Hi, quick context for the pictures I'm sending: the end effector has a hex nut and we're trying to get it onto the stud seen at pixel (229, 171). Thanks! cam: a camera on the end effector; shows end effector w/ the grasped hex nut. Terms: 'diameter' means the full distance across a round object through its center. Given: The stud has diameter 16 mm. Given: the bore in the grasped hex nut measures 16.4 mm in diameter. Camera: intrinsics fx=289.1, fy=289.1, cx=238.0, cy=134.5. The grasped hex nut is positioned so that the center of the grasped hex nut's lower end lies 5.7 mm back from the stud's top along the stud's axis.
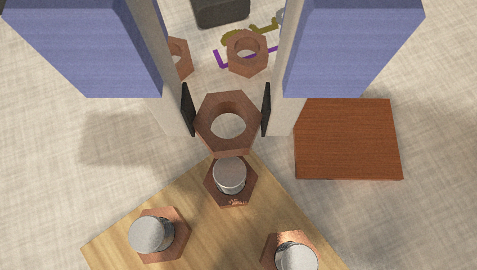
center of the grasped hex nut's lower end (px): (228, 129)
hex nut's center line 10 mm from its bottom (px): (227, 122)
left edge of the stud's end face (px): (213, 172)
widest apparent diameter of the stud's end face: 32 px
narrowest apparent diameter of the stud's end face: 31 px
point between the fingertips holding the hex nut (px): (228, 124)
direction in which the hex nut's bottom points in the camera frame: [0.00, 0.29, 0.96]
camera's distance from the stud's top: 13.2 cm
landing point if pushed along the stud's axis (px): (228, 133)
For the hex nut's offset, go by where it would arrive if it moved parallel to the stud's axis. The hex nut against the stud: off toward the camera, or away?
away
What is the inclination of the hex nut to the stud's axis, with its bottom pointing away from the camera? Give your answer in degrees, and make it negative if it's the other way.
3
